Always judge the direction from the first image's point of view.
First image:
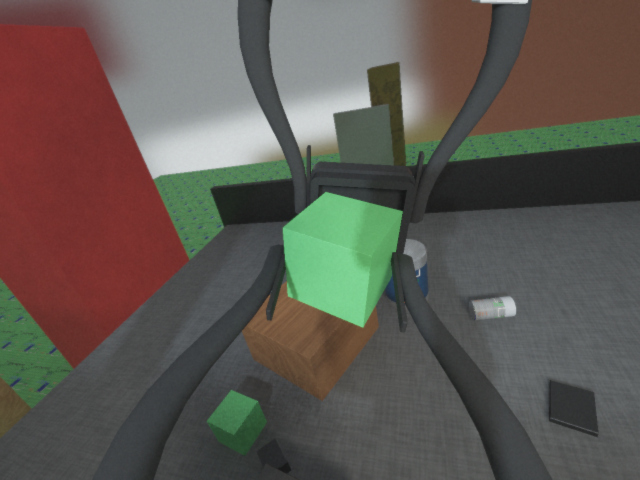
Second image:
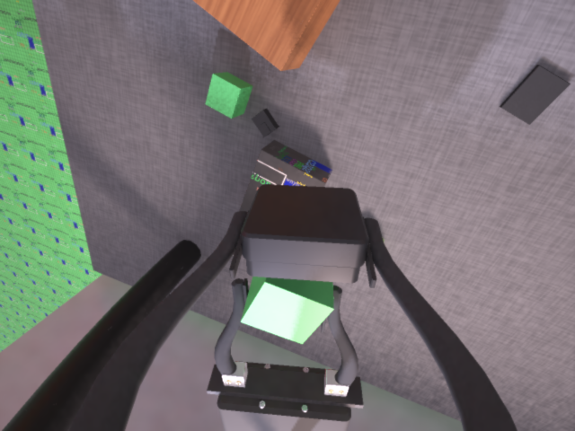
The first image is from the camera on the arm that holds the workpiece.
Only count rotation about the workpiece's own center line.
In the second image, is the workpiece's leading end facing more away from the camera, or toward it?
Toward
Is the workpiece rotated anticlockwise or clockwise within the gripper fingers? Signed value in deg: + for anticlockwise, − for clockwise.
+1
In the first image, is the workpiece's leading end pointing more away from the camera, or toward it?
Away
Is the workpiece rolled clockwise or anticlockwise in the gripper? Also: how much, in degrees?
1° anticlockwise
